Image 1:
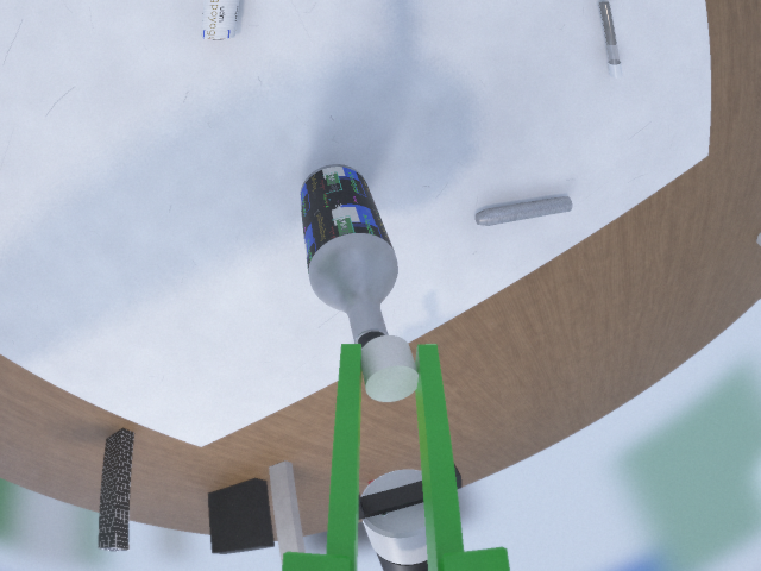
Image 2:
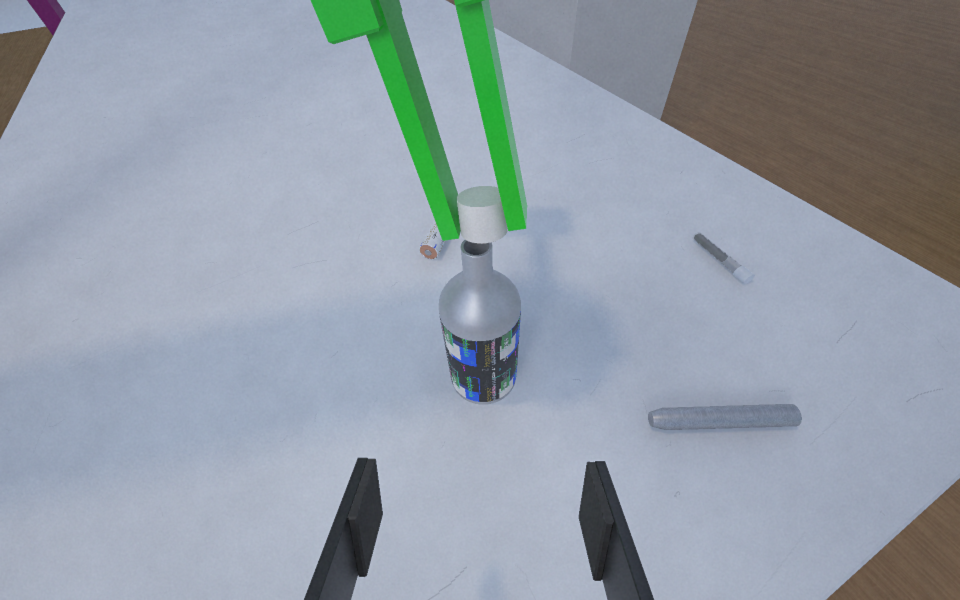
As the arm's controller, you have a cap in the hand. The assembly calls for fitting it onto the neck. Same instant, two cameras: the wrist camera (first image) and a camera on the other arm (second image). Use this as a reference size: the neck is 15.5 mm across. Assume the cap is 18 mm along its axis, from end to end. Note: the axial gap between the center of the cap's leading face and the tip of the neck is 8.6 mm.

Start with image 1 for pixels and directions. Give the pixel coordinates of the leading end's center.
[385, 353]
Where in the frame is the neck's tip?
[371, 340]
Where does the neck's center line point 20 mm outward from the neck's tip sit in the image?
[382, 378]
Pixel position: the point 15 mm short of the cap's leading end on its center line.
[391, 379]
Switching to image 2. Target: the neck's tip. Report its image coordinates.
[476, 245]
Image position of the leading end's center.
[484, 231]
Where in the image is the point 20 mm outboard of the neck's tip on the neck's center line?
[474, 212]
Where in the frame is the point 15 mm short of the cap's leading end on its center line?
[481, 201]
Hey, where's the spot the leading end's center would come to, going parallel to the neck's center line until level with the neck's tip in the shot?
[484, 245]
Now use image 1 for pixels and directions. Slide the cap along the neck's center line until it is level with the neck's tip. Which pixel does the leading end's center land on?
[380, 338]
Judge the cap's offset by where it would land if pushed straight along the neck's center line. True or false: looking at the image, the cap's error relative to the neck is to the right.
True
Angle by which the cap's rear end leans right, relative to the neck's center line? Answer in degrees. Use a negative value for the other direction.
-2
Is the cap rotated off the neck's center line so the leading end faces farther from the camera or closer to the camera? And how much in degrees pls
Farther, 11°
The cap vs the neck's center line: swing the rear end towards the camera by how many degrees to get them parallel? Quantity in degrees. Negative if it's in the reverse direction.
-11
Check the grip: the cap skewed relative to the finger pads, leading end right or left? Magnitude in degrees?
Left, 9°
